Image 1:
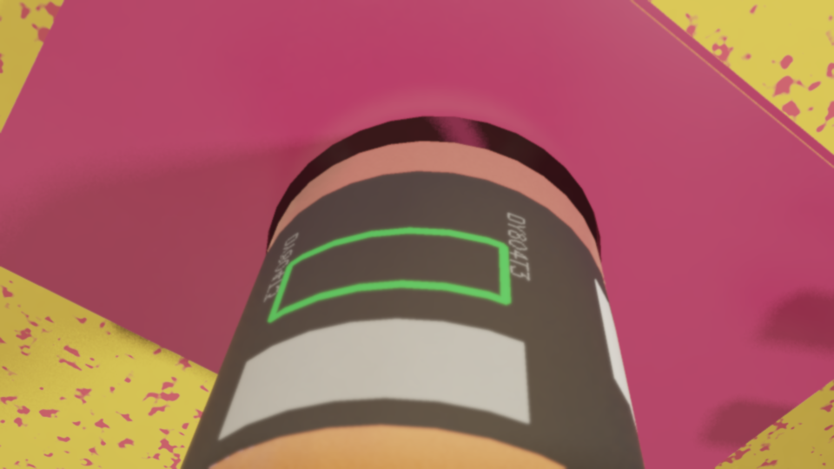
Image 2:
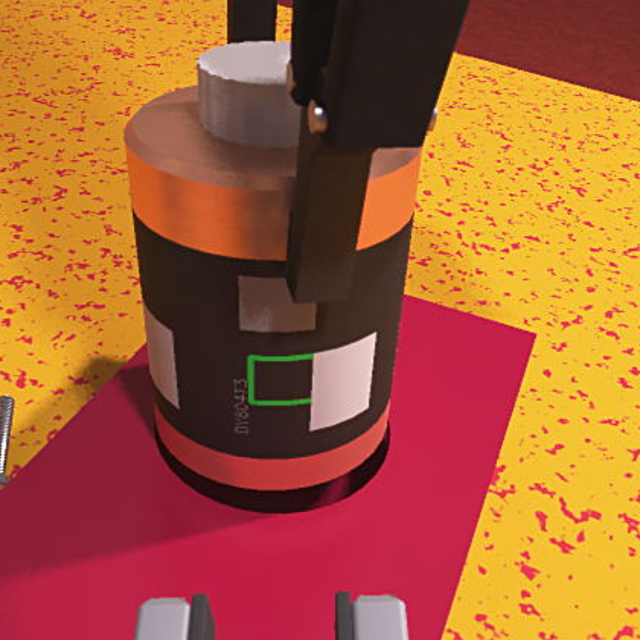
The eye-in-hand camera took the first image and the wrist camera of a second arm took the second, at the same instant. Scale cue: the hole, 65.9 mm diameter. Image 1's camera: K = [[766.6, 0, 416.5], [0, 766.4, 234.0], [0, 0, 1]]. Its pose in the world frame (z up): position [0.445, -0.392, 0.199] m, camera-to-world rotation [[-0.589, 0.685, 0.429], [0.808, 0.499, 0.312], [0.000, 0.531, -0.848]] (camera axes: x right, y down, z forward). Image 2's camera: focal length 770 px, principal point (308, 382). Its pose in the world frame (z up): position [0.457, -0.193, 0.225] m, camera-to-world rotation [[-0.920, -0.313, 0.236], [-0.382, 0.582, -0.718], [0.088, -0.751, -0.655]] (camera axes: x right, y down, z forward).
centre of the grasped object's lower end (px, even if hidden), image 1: (433, 283)
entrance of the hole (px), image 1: (433, 270)
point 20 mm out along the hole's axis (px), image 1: (435, 335)
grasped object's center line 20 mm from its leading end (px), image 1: (427, 354)
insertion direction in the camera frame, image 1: [0.00, -0.53, 0.85]
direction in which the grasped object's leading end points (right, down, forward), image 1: [0.07, -0.56, 0.83]
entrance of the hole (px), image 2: (273, 421)
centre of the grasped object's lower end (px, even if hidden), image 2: (272, 412)
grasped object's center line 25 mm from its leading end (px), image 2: (272, 337)
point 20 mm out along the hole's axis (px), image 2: (278, 366)
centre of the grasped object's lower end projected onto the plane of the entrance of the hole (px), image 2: (271, 421)
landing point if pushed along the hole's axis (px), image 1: (433, 273)
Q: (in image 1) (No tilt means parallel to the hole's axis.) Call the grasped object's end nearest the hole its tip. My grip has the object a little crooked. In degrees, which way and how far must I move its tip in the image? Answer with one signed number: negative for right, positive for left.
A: 4°
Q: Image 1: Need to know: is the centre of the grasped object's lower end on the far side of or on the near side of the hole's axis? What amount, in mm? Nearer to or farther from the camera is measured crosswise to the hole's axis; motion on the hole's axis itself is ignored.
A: far side, 1 mm
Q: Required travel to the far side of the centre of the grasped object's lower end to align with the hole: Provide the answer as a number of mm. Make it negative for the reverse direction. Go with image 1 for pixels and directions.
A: -1
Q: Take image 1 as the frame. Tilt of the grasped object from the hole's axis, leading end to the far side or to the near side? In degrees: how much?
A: near side, 2°
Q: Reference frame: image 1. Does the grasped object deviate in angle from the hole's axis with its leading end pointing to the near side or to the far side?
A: near side
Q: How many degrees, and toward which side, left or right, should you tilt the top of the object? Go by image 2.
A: 3 degrees, right
